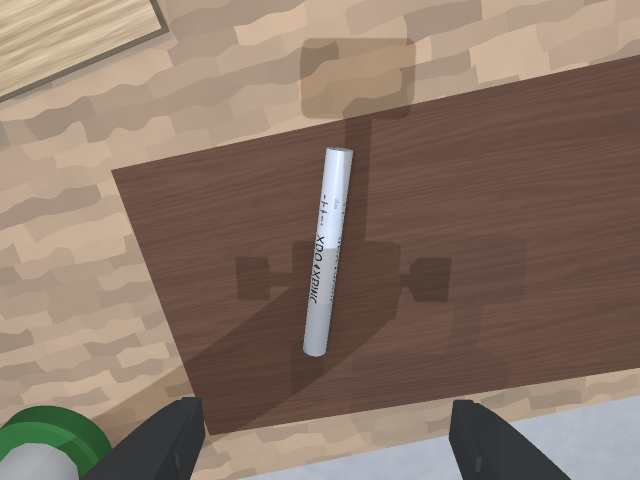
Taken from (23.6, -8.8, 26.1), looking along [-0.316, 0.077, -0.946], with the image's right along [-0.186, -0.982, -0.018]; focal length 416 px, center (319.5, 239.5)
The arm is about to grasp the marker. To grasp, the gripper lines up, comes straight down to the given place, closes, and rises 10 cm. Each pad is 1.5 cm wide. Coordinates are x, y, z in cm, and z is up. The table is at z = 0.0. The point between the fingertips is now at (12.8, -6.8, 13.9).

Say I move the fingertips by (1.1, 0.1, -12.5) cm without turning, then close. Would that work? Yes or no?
No

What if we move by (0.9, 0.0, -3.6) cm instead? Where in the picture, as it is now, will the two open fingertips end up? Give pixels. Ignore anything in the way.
(221, 340) and (425, 342)

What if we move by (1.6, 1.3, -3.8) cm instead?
(188, 328) and (391, 330)

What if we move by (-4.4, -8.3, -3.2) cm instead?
(425, 418) and (624, 420)

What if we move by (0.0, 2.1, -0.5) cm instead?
(154, 414) and (389, 416)

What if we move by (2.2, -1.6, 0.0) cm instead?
(230, 360) and (491, 363)

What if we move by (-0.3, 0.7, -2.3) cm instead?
(205, 385) and (418, 387)

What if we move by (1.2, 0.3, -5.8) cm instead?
(225, 311) and (409, 312)

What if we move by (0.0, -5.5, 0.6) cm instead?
(353, 408) and (619, 410)
